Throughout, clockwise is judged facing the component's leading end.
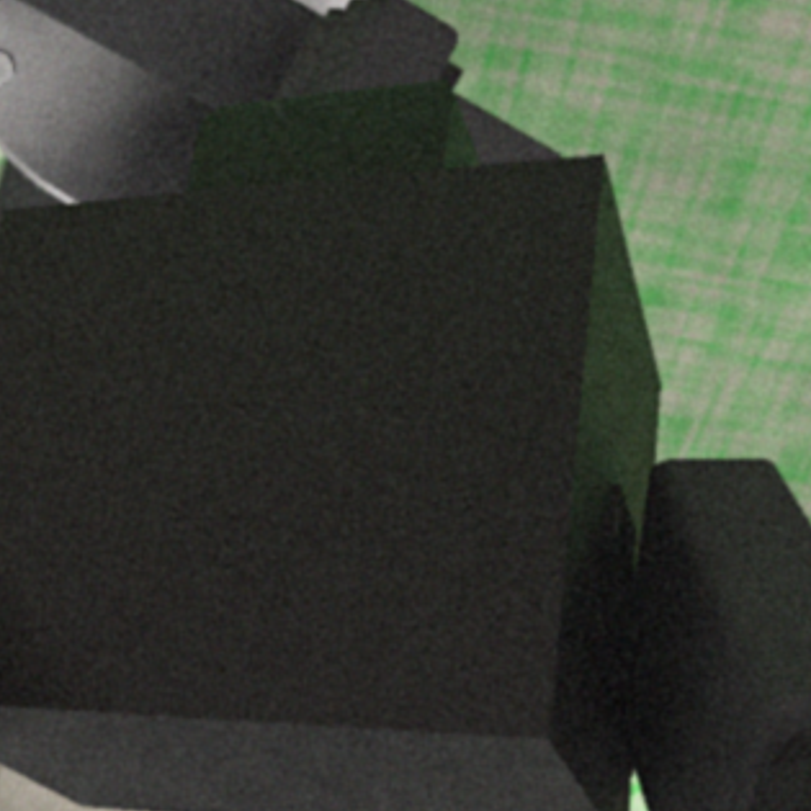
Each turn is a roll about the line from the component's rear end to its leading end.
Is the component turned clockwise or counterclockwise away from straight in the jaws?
Clockwise
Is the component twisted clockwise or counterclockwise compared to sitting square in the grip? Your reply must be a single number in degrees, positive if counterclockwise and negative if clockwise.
-20
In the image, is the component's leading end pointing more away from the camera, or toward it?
Away
